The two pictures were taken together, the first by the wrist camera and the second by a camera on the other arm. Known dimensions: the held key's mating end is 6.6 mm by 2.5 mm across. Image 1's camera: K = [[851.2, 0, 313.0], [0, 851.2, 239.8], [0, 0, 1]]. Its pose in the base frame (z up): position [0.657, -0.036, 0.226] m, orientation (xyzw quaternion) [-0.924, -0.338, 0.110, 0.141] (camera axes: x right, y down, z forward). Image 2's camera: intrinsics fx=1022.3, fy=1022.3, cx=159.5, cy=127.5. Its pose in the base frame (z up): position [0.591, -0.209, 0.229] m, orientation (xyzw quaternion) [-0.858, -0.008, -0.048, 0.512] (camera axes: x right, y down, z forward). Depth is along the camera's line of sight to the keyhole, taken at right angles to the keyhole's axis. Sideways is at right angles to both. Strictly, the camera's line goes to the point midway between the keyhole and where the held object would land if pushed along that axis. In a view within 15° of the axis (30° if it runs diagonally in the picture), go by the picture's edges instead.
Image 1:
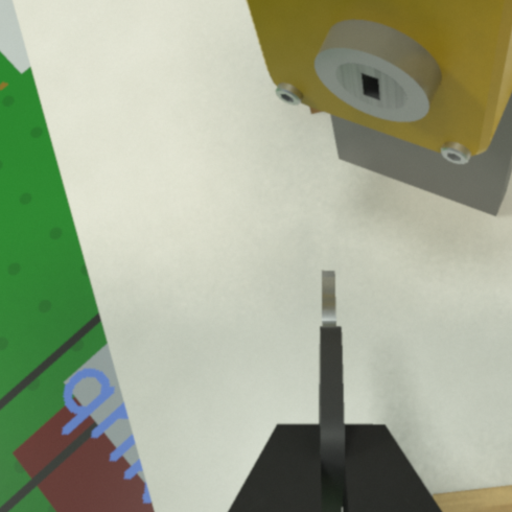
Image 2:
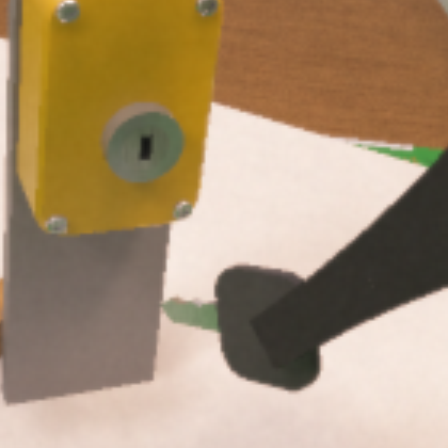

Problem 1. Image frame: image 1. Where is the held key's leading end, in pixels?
(328, 273)
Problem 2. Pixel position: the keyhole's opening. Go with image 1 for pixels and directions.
(370, 86)
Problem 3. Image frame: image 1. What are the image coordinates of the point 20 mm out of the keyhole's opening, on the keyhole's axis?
(321, 191)
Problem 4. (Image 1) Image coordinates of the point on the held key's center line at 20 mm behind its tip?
(329, 361)
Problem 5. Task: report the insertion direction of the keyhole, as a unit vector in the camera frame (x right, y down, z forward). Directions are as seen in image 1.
[0.41, -0.87, 0.26]
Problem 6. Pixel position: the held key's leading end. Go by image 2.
(166, 305)
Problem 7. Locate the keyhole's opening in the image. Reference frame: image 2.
(146, 147)
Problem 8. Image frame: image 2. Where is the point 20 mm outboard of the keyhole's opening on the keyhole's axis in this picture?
(172, 189)
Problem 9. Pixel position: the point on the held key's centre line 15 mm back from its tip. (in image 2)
(210, 314)
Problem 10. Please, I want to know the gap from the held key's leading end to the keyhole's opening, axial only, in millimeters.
24.2
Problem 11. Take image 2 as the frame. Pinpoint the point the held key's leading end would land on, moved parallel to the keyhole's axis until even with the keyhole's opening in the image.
(136, 249)
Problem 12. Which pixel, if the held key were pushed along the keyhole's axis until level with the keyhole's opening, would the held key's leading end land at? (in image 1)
(377, 165)
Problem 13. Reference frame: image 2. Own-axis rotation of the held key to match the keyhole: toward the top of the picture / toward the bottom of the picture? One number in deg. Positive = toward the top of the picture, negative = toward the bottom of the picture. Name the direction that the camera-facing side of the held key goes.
-1
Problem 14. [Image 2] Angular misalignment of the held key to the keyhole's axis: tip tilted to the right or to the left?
Left
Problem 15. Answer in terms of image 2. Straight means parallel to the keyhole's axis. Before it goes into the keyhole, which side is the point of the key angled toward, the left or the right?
It's angled toward the left.
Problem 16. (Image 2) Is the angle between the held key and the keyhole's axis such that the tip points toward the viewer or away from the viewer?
Away
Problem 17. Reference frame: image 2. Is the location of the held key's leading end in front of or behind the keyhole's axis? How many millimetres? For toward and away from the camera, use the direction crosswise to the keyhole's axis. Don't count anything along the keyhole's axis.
27.1 mm behind
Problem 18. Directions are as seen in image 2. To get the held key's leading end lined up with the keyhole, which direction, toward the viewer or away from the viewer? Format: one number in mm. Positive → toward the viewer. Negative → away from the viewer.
27.1
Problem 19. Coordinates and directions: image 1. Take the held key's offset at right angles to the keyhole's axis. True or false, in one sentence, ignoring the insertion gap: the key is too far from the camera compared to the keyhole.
True, it is too far from the camera.
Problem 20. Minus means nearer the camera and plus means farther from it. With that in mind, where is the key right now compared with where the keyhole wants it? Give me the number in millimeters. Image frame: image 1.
+30.3 mm
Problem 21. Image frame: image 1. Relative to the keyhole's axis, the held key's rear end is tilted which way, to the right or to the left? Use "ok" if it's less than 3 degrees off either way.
Right
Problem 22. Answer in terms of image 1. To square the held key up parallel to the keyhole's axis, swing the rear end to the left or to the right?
Left
